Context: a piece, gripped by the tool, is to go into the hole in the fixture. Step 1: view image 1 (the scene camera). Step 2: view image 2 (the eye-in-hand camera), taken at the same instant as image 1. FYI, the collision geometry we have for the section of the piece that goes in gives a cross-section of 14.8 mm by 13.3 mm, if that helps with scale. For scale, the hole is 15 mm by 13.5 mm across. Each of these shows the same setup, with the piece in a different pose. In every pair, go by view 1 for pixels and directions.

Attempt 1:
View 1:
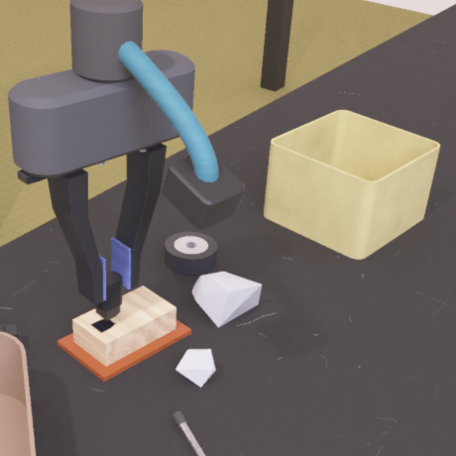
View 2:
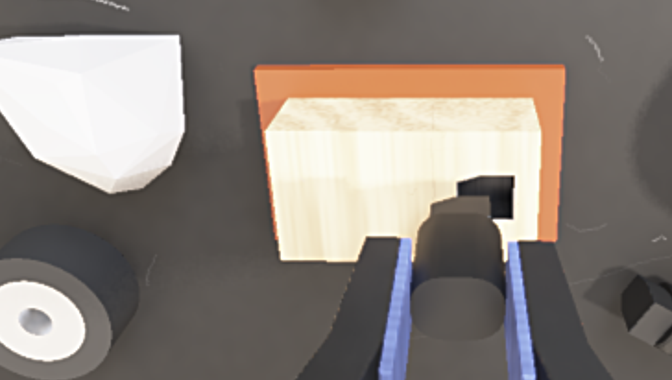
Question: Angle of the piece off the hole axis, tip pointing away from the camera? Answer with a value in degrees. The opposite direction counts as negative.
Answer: 1
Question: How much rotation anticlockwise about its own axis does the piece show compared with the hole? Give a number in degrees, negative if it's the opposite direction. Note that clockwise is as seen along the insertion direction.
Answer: 0
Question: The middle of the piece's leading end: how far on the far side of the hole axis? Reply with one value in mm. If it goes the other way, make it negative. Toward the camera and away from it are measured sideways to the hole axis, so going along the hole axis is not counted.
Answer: 5.8
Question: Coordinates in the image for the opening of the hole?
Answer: x=103, y=324

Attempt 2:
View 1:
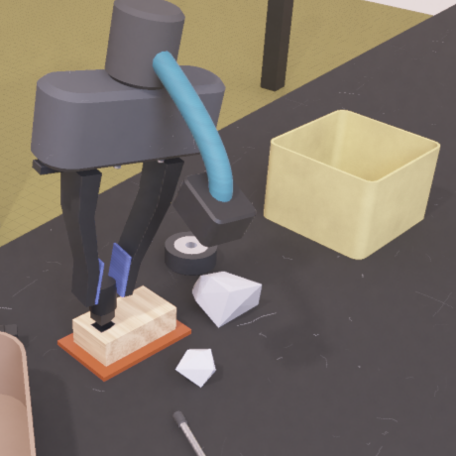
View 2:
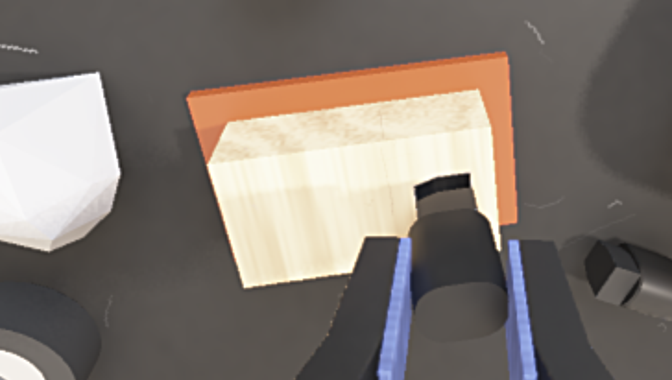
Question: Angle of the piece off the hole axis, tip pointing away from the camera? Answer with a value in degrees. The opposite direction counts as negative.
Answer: 0
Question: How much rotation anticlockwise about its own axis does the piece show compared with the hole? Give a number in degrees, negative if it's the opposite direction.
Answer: 0
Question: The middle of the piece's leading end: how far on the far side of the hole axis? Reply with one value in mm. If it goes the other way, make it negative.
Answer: 0.0
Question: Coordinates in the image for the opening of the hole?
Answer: x=103, y=324

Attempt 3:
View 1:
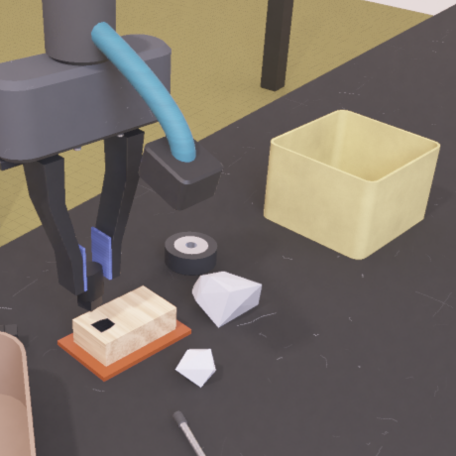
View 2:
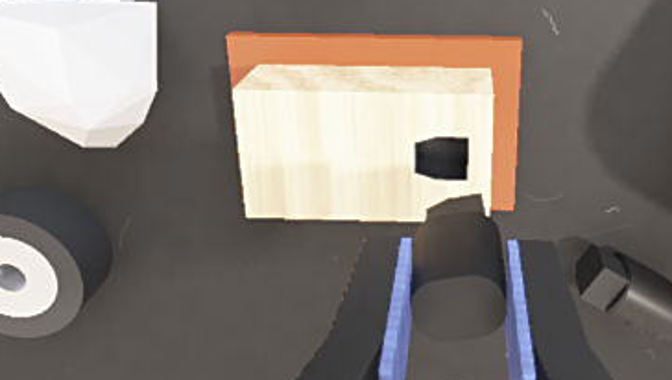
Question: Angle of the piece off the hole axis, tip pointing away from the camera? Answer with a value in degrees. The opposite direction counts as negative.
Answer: 1
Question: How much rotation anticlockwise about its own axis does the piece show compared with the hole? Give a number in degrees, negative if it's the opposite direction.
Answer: 12
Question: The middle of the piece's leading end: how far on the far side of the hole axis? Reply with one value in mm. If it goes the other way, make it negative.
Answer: 3.6
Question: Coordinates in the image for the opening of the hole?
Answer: x=103, y=324

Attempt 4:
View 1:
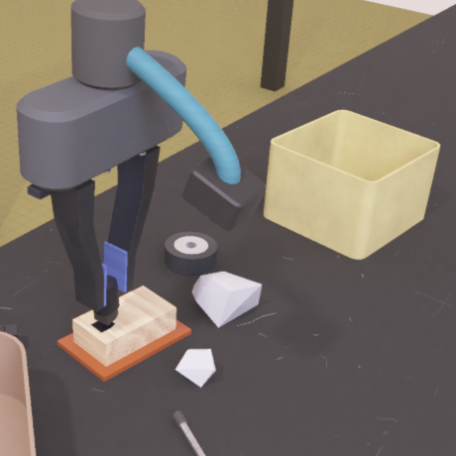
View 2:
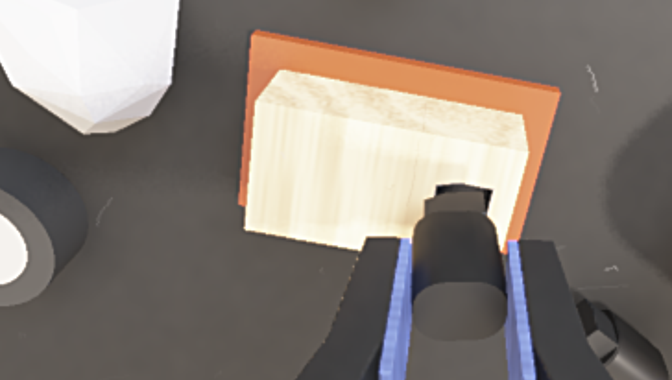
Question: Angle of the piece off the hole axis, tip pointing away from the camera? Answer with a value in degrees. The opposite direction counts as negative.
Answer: 3
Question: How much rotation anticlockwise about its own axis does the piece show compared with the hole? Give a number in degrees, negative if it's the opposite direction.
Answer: 10
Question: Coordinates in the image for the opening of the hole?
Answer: x=103, y=324
